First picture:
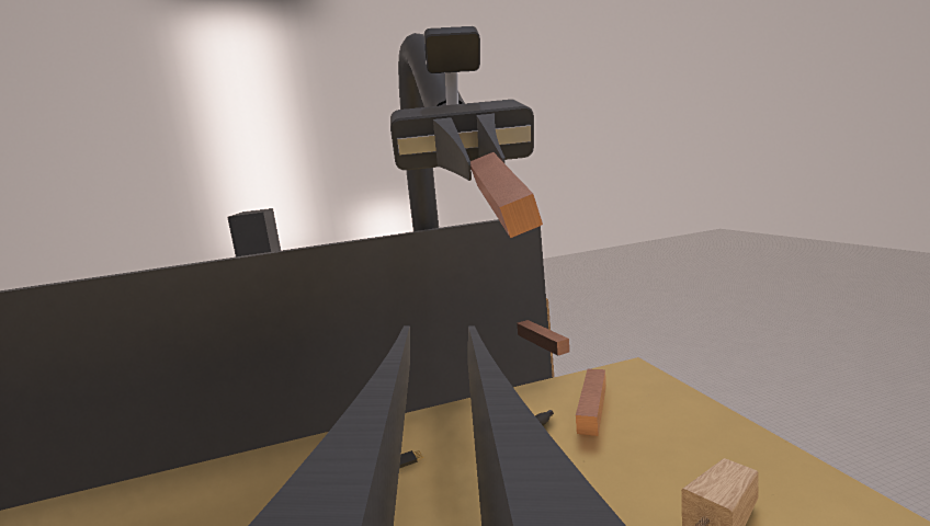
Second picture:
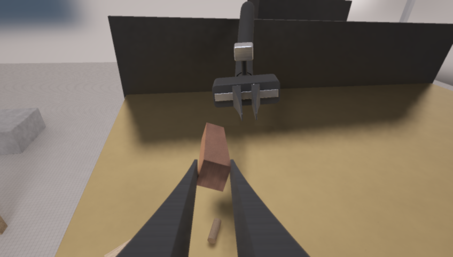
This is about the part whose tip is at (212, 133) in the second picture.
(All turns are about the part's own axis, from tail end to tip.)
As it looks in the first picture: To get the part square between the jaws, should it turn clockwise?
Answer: yes
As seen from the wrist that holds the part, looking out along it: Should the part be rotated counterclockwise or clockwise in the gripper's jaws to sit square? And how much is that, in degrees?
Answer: 16 degrees counterclockwise
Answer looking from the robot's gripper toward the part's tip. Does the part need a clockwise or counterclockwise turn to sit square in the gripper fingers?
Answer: counterclockwise
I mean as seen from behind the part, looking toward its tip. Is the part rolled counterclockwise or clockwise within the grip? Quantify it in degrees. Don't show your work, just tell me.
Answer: 16 degrees clockwise
